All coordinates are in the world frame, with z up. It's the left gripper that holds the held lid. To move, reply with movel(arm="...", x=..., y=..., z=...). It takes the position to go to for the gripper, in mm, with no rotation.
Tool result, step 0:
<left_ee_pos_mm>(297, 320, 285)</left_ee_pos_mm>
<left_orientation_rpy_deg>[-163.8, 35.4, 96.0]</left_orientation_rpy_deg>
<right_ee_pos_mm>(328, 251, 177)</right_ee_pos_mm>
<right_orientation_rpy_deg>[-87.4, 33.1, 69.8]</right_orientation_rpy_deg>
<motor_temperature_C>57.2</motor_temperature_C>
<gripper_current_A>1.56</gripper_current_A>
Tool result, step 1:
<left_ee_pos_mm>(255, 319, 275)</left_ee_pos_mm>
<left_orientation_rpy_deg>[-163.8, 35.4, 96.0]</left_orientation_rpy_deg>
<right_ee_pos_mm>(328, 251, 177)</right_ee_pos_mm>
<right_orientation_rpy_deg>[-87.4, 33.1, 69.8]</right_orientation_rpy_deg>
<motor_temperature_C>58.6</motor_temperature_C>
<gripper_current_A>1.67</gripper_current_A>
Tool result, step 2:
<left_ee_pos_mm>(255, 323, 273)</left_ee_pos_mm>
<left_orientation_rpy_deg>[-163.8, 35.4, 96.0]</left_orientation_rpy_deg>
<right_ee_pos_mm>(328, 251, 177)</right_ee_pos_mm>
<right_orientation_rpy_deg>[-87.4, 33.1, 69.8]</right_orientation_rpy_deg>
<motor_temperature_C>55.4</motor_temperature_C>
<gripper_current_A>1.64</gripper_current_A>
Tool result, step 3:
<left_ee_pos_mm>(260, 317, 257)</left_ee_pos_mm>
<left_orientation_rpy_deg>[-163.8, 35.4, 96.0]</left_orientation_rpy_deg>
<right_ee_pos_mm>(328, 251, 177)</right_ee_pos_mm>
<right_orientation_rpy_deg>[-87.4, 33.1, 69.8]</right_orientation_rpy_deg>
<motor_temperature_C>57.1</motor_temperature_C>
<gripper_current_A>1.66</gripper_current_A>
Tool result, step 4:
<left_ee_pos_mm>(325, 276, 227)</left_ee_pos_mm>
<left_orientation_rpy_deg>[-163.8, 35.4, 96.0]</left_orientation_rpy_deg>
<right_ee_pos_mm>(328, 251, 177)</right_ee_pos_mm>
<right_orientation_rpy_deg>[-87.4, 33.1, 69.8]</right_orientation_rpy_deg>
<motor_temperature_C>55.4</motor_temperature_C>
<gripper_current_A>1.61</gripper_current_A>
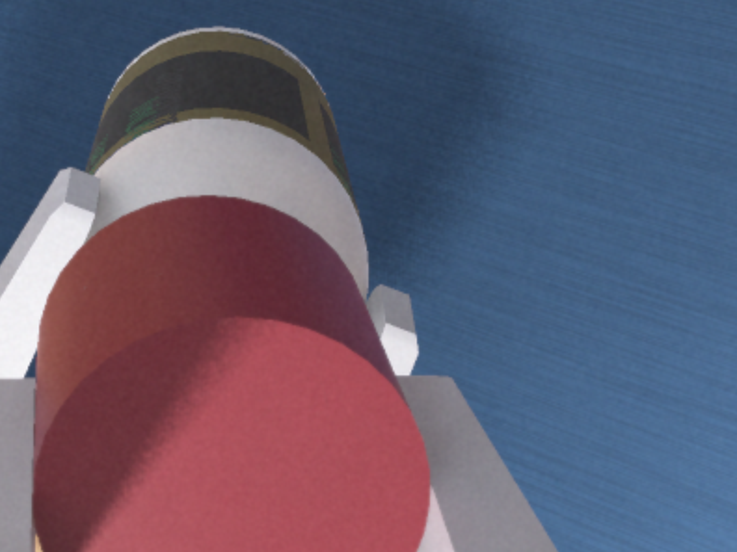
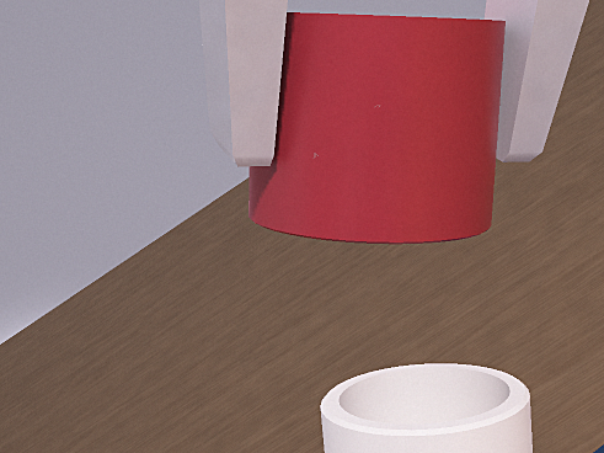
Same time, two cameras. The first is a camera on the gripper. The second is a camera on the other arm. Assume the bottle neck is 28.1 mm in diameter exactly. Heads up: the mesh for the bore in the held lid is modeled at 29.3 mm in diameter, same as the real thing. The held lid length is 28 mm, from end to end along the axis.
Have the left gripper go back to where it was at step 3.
movel(arm="left", x=260, y=317, z=257)

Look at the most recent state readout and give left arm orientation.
[-163.8, 35.4, 96.0]
